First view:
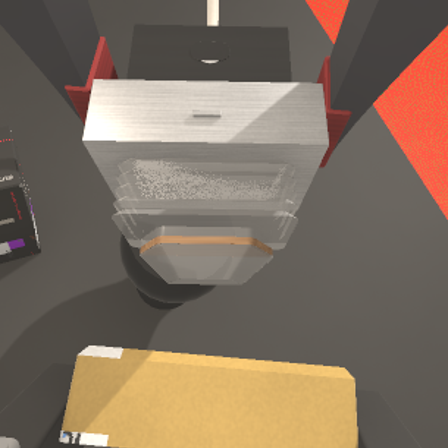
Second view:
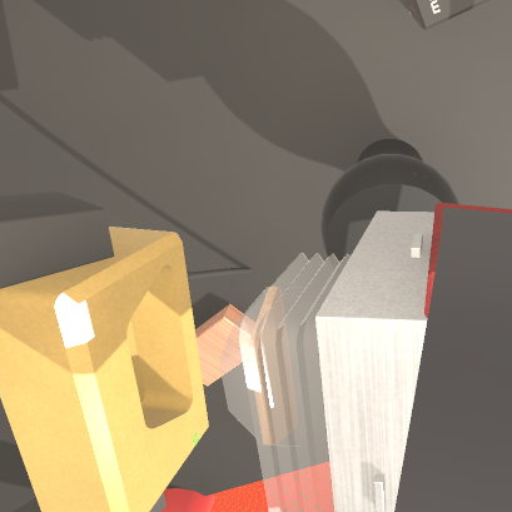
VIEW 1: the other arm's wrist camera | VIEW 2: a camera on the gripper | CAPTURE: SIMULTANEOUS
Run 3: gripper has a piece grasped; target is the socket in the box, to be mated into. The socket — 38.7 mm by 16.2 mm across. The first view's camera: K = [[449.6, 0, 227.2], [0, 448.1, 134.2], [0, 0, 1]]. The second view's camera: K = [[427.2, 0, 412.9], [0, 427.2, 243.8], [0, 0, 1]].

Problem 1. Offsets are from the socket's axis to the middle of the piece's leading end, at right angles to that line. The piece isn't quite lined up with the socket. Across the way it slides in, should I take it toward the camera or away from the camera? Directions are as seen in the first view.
away
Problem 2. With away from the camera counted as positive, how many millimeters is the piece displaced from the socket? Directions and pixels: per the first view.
-3 mm
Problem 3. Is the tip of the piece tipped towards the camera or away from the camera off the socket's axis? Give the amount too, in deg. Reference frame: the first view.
0°
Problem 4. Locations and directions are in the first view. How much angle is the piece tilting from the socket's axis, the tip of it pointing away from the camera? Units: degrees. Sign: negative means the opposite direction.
0
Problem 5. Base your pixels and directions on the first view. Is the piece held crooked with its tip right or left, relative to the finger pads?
Right
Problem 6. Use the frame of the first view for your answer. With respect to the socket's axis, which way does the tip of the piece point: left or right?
Right
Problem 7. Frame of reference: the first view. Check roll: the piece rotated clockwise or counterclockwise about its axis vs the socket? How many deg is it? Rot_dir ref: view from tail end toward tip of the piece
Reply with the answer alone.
0°
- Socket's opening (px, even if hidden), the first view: (197, 357)
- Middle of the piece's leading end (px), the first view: (205, 281)
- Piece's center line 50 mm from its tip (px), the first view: (210, 112)
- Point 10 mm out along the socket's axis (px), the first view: (202, 313)
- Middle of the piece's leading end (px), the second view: (232, 375)
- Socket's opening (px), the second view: (162, 358)
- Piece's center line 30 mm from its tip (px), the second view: (375, 382)
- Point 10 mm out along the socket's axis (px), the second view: (207, 362)
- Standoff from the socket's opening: 17 mm
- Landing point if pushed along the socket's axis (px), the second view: (152, 367)
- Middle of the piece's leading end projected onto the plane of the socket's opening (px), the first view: (197, 356)
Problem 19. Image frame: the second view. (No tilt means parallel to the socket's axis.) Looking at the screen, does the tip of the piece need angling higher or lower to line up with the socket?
Higher
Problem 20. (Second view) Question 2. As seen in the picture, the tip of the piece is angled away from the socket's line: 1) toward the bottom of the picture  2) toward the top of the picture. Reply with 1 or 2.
1
